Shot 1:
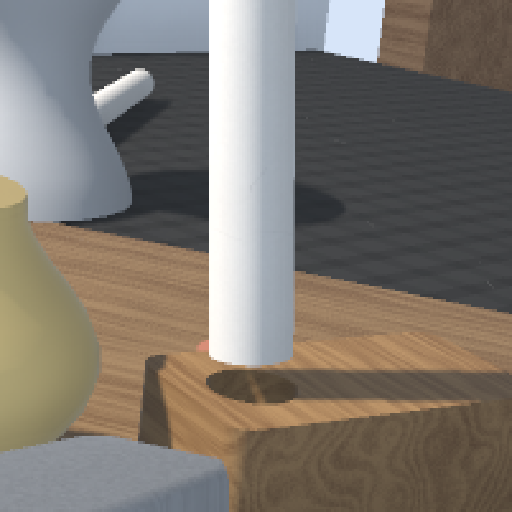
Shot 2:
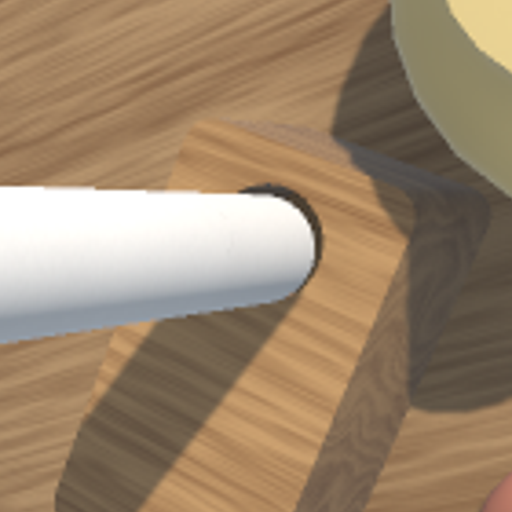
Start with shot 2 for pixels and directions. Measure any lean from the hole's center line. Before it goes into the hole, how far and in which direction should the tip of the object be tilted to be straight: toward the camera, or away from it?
7° toward the camera
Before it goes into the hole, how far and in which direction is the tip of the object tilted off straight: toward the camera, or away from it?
7° away from the camera
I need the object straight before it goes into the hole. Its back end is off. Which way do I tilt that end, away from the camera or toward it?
Away from the camera.
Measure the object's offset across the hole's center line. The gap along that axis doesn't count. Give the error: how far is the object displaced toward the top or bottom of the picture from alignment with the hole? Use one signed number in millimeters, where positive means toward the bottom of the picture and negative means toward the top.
+1 mm
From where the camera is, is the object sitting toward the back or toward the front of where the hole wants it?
front
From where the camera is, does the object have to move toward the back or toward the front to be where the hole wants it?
back
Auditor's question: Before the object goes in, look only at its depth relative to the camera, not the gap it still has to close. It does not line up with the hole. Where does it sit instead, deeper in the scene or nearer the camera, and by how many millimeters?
Nearer the camera, 2 mm
